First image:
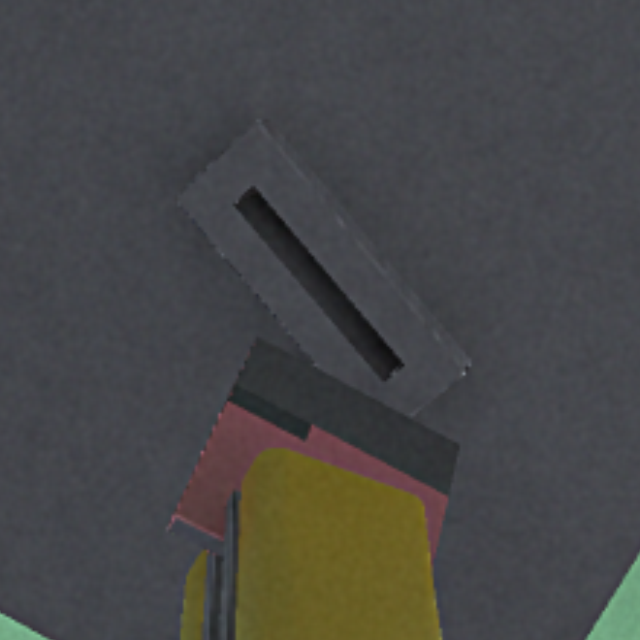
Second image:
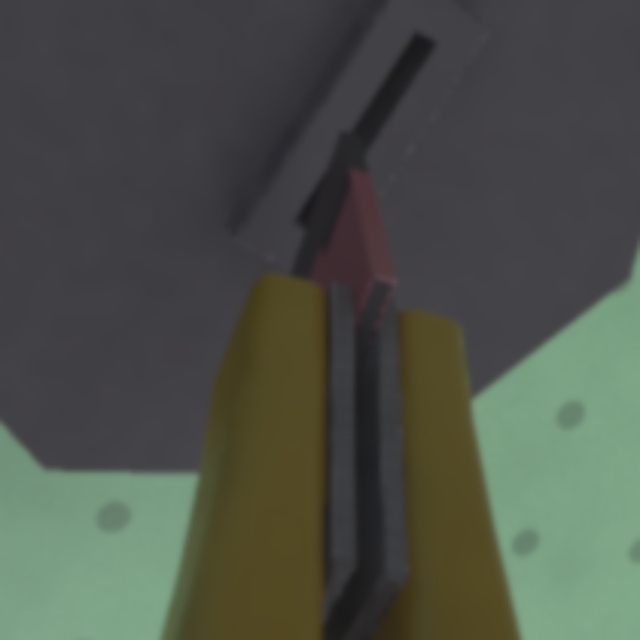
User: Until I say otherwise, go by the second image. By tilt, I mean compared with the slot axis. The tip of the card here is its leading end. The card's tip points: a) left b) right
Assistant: b
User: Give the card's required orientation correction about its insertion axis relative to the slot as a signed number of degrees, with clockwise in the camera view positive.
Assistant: 18.2°
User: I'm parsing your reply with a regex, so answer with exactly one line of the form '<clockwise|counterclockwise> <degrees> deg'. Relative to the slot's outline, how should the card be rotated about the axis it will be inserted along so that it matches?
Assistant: clockwise 18.2 deg
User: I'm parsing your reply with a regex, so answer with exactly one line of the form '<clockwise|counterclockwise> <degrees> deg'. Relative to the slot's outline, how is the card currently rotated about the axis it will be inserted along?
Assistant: counterclockwise 18.2 deg
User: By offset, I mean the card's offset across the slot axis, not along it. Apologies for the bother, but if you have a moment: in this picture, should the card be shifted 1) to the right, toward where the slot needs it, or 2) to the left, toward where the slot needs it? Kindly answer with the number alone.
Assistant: 1
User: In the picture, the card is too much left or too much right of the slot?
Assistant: Too much left
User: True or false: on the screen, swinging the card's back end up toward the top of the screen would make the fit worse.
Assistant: False
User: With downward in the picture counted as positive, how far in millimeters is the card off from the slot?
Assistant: +7.7 mm
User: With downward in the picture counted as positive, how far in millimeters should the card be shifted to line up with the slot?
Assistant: -7.7 mm
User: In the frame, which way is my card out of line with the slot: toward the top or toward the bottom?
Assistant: bottom
